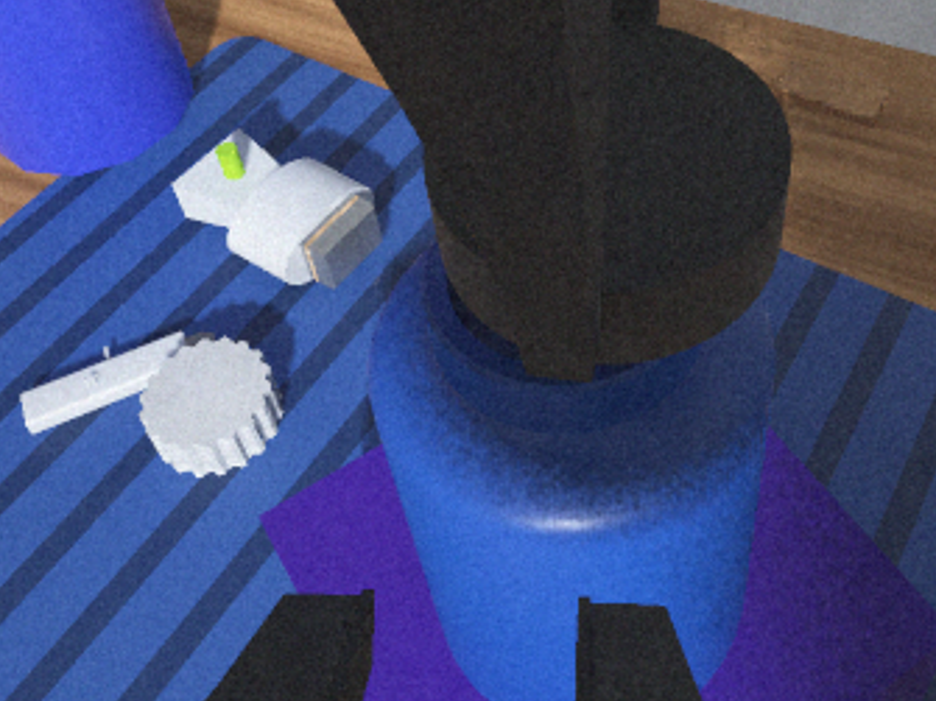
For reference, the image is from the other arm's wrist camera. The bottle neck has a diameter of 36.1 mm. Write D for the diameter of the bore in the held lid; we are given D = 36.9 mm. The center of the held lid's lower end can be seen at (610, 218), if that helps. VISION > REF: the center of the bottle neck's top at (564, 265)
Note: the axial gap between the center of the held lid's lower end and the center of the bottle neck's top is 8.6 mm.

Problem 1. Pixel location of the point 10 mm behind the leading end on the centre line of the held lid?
(607, 162)
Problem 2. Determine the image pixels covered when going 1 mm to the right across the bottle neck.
8.0
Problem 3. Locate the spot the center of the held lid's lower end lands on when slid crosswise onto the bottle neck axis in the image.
(560, 220)
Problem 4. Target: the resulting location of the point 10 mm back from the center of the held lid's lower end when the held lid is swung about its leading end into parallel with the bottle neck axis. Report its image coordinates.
(607, 160)
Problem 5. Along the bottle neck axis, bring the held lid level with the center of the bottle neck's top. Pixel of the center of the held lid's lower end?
(611, 263)
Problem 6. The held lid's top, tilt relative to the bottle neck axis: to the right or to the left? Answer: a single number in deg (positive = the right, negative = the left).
-0.1
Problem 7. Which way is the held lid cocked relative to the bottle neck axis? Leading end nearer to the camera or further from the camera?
Further
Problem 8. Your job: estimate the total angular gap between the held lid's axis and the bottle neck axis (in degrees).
1.5°
